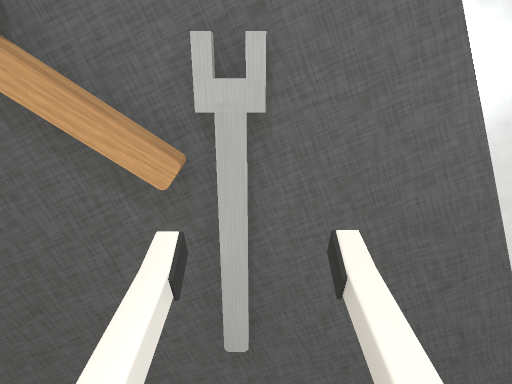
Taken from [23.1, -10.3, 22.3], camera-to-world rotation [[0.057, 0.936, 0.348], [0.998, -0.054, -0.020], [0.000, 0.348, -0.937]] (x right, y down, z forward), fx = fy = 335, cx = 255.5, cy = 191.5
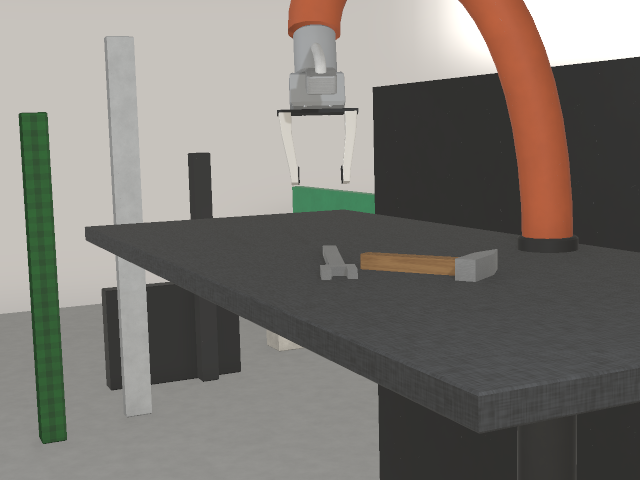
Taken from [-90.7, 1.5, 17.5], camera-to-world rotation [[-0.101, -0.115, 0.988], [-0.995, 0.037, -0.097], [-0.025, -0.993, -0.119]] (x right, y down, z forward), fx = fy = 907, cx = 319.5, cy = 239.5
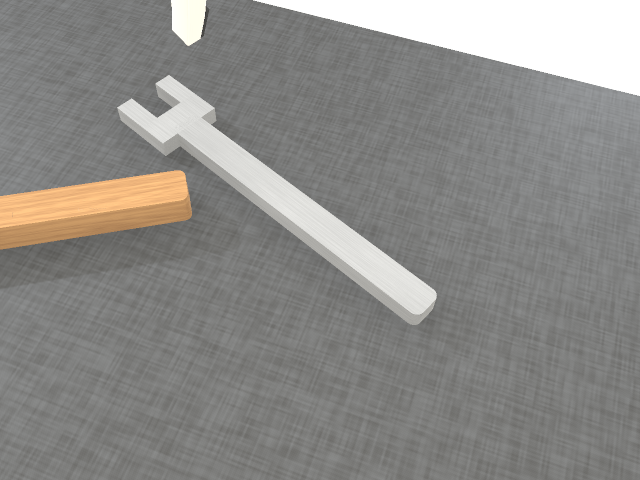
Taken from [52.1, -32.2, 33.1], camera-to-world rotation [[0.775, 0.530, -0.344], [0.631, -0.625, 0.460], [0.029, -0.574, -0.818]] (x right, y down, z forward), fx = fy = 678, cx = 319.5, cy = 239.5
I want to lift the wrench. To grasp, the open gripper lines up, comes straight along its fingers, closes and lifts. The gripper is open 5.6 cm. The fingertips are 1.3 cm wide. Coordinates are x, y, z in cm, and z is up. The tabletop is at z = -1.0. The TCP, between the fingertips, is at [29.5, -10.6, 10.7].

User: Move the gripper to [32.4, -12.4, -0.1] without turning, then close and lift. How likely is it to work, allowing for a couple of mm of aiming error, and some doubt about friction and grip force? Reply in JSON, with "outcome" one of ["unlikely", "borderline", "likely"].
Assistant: {"outcome": "likely"}

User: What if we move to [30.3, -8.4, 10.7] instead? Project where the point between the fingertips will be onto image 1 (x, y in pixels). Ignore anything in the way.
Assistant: [314, 255]

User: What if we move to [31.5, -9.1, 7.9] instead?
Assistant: [291, 248]
